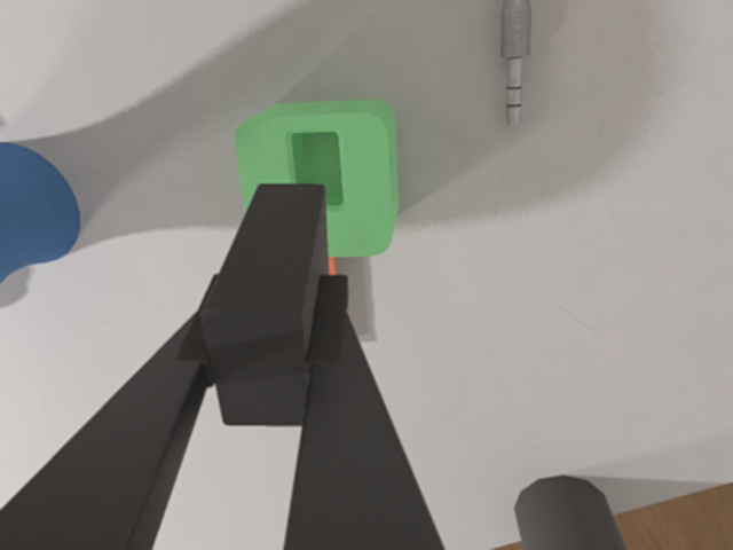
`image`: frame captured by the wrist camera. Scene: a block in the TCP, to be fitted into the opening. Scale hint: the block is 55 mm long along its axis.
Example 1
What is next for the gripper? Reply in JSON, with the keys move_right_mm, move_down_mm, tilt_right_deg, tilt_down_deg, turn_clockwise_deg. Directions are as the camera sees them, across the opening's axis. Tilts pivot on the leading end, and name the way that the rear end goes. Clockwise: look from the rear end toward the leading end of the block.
{"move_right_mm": -11.6, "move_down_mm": 4.5, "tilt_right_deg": -6, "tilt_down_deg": -8, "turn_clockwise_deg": -4}
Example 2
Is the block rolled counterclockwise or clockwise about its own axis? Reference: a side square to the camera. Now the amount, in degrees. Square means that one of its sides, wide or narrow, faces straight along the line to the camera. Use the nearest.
17 degrees counterclockwise
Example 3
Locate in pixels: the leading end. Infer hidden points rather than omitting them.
(294, 233)
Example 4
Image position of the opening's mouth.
(316, 171)
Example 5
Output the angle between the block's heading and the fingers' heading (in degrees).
0
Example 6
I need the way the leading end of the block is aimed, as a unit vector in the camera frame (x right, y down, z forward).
[0.01, -0.54, 0.84]
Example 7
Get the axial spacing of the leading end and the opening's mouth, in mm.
87
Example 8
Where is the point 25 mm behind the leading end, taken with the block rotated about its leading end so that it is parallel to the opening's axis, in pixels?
(269, 271)
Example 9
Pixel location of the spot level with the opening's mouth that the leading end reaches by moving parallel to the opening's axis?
(343, 161)
